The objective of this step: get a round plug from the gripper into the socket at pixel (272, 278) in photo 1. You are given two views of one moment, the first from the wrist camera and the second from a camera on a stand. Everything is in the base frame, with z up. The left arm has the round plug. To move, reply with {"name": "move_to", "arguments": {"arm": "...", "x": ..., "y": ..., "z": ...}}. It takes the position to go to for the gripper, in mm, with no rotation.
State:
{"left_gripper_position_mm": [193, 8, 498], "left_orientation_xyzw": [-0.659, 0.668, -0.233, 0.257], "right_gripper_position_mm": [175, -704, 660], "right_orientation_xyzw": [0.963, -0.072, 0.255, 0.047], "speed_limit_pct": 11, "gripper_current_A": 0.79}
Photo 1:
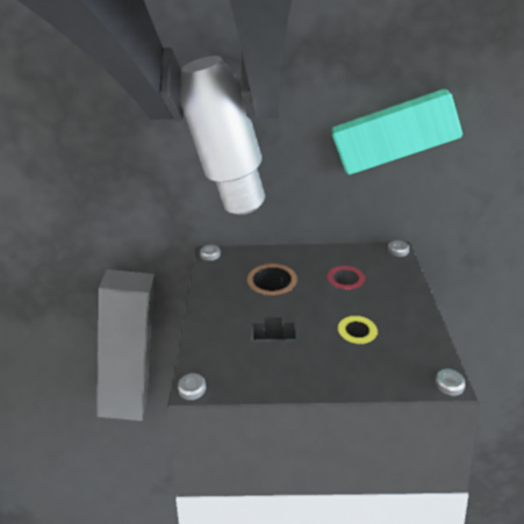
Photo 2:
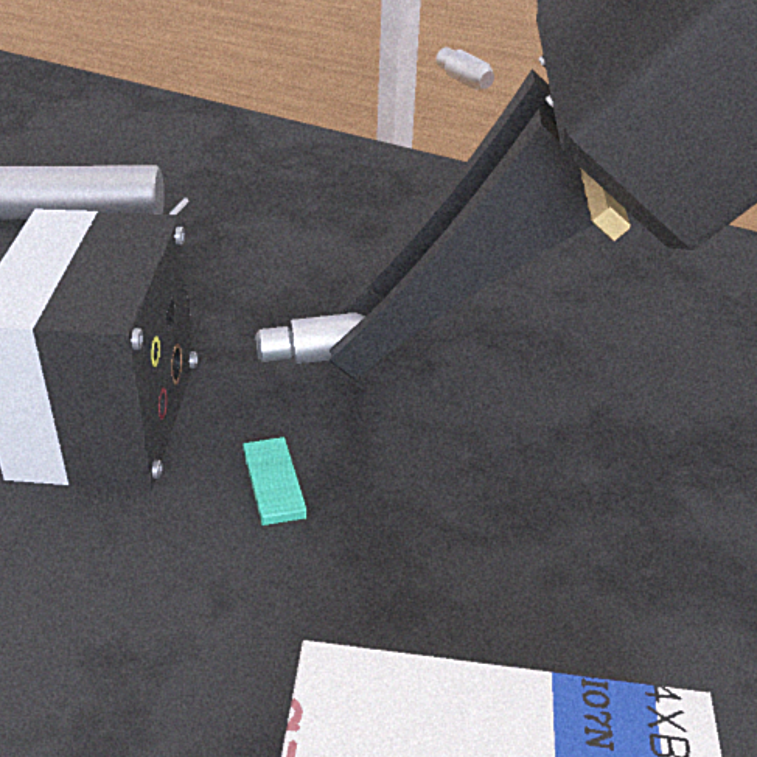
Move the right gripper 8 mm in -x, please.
{"name": "move_to", "arguments": {"arm": "right", "x": 167, "y": -704, "z": 660}}
